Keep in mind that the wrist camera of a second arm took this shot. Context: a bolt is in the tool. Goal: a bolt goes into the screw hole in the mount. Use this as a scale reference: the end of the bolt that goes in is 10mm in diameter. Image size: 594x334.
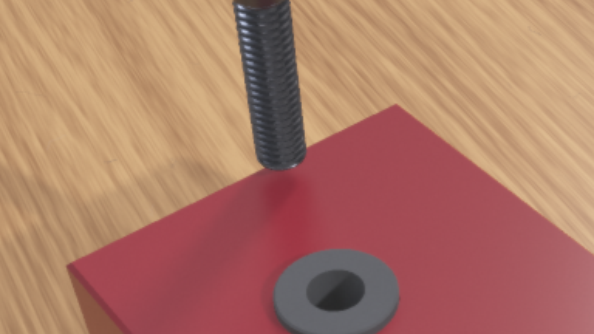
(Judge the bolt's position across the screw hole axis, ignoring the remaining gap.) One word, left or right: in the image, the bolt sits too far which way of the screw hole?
left
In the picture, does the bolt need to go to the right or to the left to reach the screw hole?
It needs to go to the right.
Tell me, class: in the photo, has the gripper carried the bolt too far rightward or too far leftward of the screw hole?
It has carried it too far leftward.
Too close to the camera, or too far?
Too far.
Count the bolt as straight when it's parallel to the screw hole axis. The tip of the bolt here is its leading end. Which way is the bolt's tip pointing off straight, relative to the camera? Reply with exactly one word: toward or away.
away
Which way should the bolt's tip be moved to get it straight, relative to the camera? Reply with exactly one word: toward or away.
toward
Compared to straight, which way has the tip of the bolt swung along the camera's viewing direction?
Away from the camera
